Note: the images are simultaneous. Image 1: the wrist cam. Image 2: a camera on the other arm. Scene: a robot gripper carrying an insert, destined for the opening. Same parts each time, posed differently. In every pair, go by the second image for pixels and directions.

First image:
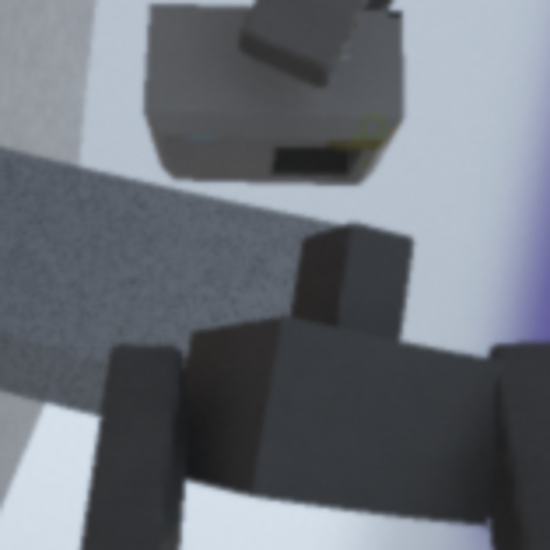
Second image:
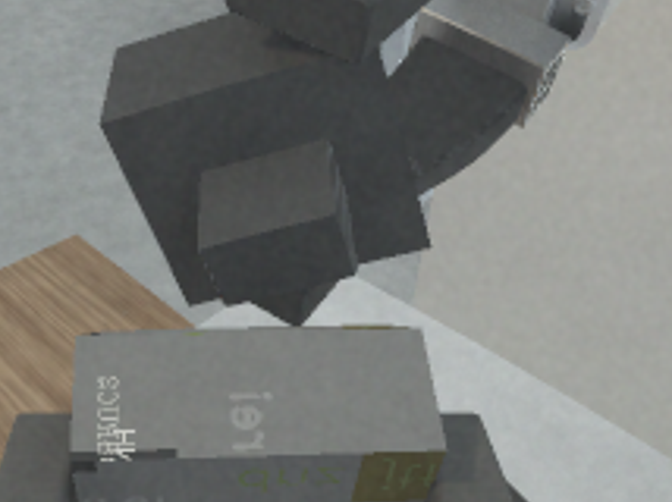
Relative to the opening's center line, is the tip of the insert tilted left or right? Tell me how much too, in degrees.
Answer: 2° left
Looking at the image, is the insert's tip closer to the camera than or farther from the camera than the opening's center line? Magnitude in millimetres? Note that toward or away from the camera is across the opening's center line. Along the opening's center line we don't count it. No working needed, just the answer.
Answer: 5 mm closer
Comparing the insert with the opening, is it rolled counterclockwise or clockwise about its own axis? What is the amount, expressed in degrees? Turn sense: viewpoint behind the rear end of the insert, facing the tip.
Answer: 20° clockwise
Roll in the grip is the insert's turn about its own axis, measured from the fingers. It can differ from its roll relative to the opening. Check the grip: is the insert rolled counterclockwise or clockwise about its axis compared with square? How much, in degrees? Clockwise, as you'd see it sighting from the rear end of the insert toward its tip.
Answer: 24° clockwise

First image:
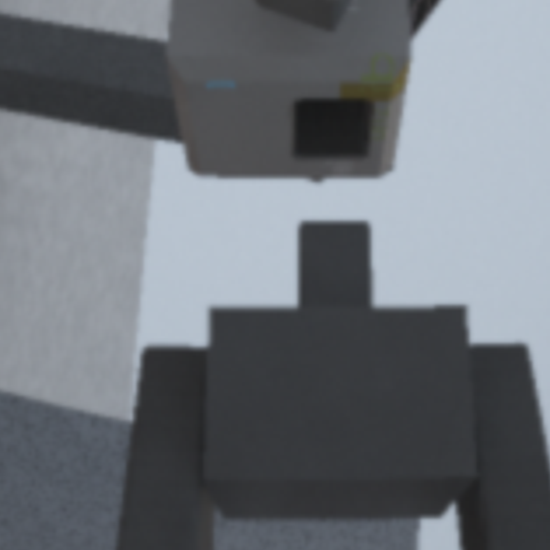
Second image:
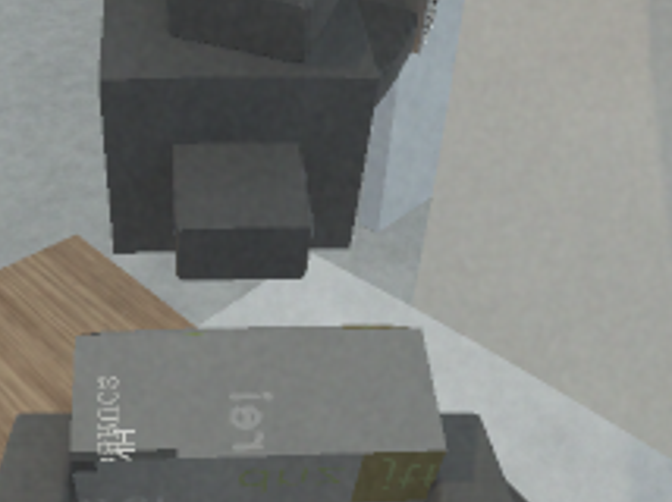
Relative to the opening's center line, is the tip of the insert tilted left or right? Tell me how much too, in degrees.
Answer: 0°
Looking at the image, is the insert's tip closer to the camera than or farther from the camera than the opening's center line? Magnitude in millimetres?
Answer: 0 mm
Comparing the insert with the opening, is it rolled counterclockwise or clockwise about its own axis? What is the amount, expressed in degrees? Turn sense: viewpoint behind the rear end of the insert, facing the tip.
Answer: 0°
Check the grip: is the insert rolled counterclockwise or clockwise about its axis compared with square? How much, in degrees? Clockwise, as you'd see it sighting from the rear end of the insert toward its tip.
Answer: 0°

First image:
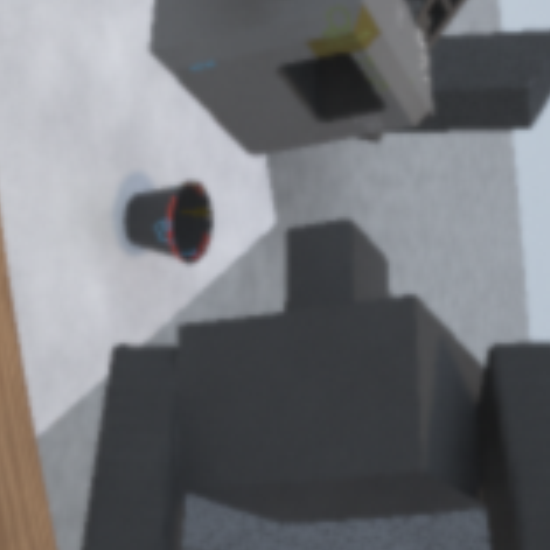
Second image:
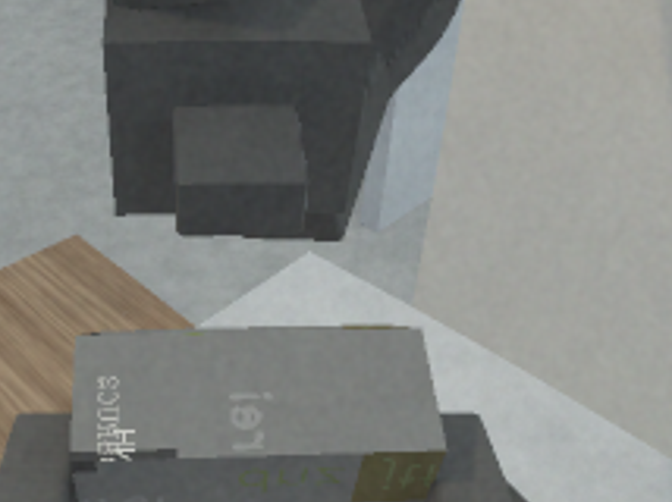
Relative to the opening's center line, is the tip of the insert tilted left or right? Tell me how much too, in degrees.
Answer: 0°
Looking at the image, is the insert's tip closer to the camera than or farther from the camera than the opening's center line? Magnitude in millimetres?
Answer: 0 mm
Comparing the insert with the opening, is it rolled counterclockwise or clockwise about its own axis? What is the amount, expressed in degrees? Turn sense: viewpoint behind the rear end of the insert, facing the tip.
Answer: 0°
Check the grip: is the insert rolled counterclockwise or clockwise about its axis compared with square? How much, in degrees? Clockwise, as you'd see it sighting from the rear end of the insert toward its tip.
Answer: 22° counterclockwise

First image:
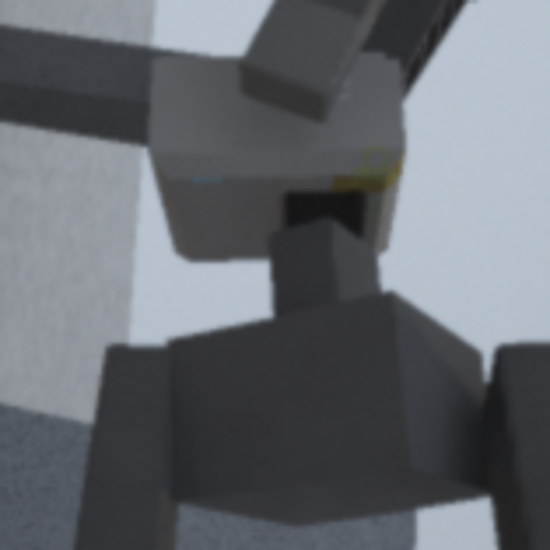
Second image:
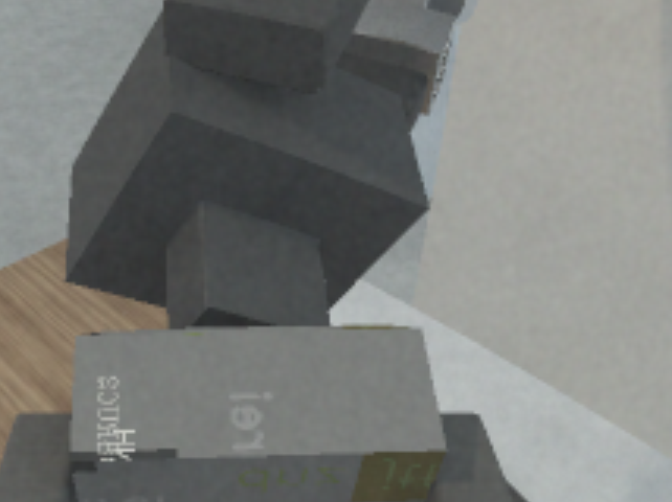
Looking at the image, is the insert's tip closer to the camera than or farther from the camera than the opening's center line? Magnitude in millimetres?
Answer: 0 mm
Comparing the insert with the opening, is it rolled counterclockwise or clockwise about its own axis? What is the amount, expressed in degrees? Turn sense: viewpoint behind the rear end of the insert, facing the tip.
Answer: 27° counterclockwise
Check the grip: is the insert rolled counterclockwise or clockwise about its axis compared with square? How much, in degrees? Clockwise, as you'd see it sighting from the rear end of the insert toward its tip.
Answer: 27° counterclockwise

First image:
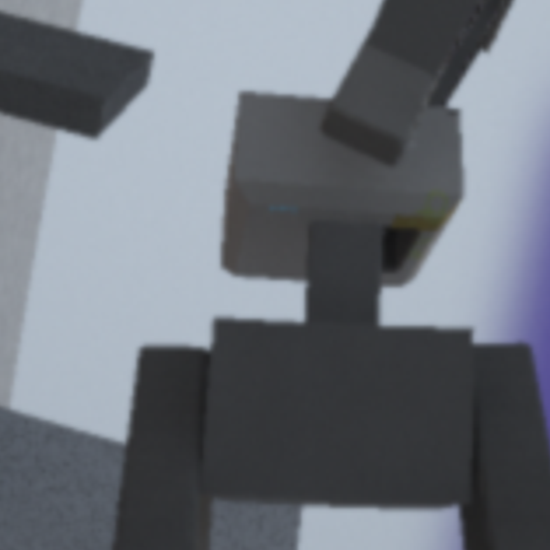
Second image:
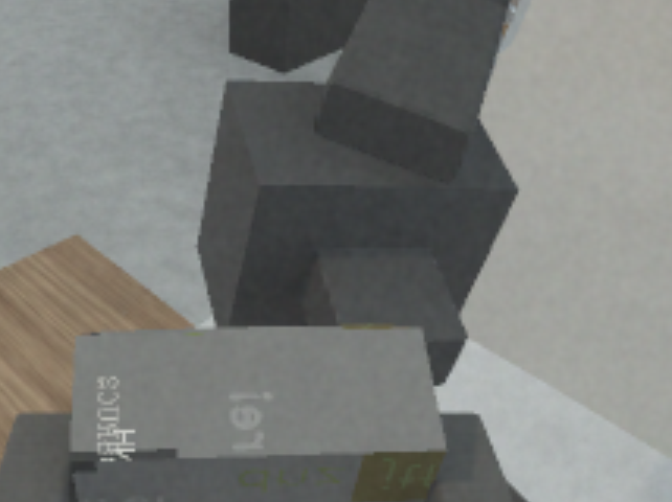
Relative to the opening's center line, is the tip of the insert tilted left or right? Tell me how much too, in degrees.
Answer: 8° right
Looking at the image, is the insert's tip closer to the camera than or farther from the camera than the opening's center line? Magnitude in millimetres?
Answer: 11 mm farther
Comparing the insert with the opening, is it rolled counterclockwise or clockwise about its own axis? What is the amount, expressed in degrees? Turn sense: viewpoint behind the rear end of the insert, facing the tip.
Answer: 7° counterclockwise
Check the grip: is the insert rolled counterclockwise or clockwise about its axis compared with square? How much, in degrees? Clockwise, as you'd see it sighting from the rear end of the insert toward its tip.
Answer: 0°
